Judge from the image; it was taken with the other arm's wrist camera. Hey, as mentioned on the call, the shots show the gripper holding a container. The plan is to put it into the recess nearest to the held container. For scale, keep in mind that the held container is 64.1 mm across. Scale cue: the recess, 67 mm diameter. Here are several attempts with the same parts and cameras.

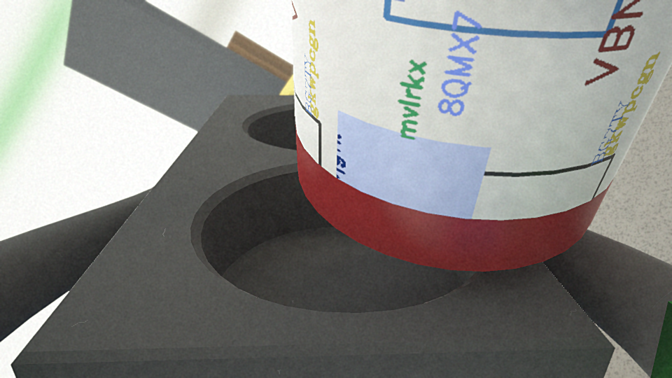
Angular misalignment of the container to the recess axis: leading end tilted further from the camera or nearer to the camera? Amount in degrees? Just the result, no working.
Further, 12°
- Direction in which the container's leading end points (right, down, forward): [-0.02, 0.80, 0.60]
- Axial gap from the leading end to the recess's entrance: 11.4 mm

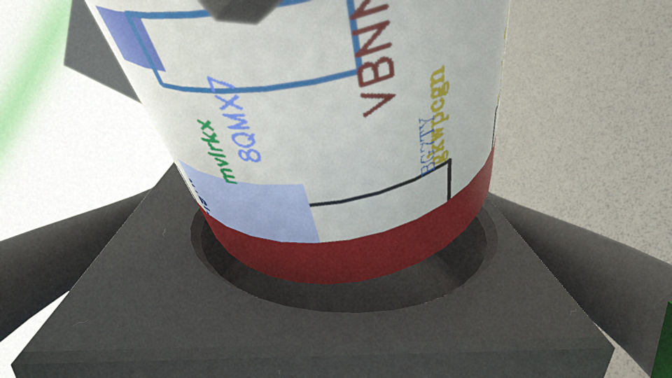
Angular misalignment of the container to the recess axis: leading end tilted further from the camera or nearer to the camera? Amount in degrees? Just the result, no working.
Further, 19°
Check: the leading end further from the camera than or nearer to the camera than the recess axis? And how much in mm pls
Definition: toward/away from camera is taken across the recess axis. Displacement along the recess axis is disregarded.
0.0 mm
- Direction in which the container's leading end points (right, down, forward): [0.17, 0.72, 0.68]
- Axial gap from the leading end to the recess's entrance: 10.9 mm
